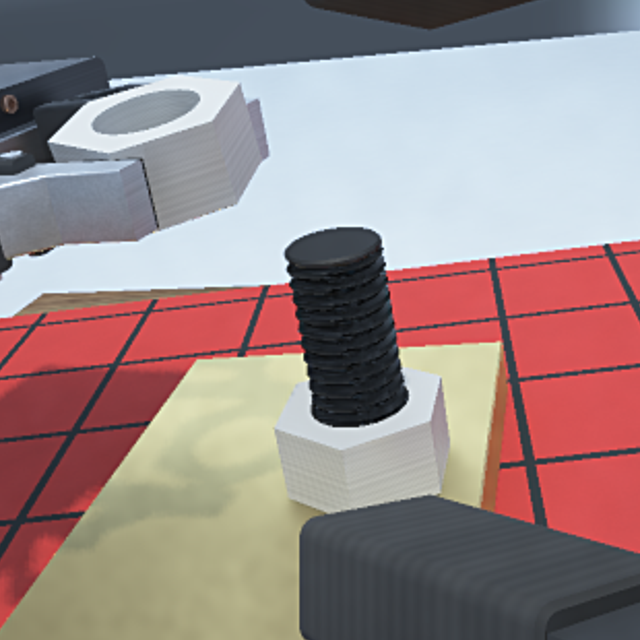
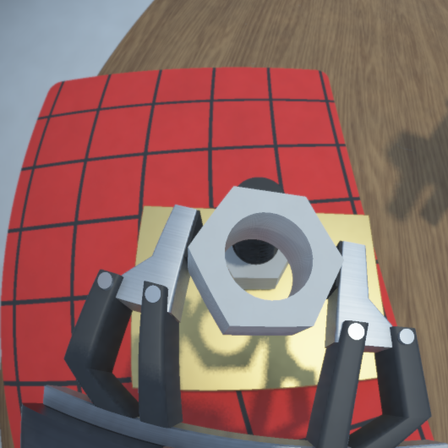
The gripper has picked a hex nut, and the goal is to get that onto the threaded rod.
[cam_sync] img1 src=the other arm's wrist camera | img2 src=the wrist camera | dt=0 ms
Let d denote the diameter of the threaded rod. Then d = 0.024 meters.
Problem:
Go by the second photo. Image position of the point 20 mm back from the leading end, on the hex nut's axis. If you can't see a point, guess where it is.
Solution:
(269, 255)
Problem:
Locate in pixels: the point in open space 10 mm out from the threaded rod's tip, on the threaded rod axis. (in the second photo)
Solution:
(261, 186)
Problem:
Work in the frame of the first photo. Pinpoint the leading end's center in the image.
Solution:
(173, 190)
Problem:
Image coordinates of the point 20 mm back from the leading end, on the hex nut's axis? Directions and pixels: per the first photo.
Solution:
(146, 112)
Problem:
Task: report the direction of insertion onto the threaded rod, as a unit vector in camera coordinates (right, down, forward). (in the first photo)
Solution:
[0.13, 0.92, 0.36]
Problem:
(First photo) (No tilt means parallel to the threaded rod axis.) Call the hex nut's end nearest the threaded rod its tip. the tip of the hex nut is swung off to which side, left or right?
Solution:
right
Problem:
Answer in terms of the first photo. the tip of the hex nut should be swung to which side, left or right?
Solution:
left
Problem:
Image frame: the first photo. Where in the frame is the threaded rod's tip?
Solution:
(332, 243)
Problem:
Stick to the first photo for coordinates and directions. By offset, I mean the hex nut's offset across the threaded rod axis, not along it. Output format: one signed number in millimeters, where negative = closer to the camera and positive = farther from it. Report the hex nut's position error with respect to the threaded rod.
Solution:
14.3
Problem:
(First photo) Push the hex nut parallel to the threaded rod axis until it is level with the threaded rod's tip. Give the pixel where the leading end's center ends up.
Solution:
(187, 251)
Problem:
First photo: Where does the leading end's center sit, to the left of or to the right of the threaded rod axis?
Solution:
left
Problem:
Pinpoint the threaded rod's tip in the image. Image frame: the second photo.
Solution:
(259, 199)
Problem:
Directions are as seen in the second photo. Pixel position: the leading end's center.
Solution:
(255, 275)
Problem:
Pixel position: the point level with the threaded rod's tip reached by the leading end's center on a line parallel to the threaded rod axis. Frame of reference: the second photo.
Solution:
(254, 288)
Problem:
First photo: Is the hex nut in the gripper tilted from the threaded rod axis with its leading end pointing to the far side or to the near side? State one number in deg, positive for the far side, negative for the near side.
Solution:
8
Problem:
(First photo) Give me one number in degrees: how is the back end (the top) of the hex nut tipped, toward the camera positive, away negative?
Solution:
+8°
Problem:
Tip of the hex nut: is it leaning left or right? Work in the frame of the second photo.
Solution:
Left.
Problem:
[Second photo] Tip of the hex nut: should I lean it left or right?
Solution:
Right.
